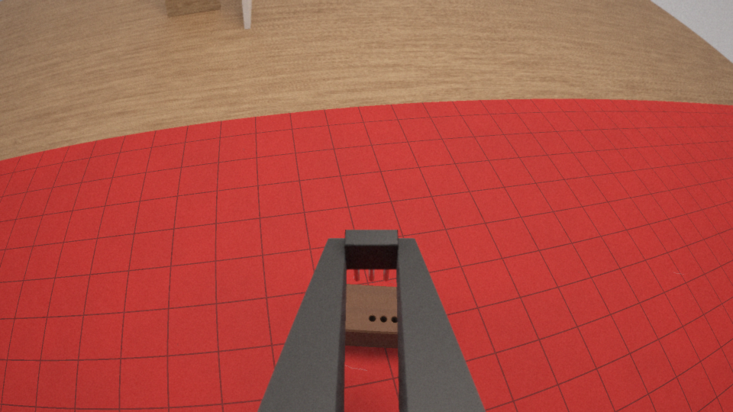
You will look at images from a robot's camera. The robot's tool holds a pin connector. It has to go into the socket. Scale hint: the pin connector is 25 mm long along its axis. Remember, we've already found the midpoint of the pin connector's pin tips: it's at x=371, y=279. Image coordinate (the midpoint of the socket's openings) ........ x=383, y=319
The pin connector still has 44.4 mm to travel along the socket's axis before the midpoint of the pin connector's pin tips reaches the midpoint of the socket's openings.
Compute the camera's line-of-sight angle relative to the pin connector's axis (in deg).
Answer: 30.4°
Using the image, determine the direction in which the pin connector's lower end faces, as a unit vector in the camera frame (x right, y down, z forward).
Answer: [0.00, 0.66, 0.75]
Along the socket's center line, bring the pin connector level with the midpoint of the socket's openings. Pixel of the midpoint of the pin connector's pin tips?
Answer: x=364, y=329
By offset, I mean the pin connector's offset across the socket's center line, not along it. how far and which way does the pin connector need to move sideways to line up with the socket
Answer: 7.6 mm right
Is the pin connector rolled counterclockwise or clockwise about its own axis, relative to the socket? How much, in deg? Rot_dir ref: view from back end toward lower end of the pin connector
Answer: Counterclockwise, 1.7°
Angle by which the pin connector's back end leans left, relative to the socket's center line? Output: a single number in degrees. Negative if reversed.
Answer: 4.0
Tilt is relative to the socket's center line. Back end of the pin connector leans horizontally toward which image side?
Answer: Left
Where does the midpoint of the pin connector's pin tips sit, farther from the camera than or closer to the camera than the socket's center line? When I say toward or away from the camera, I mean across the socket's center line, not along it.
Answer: Closer
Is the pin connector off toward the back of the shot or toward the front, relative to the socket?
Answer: Toward the front
